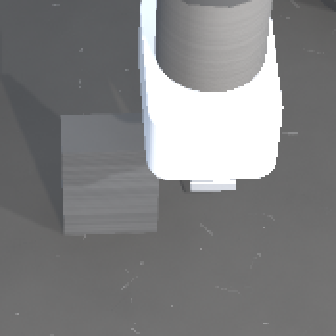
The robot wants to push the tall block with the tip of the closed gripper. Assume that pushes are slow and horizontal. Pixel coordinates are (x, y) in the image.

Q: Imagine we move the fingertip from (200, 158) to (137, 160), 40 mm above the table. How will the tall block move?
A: It slides along with almost no turn.
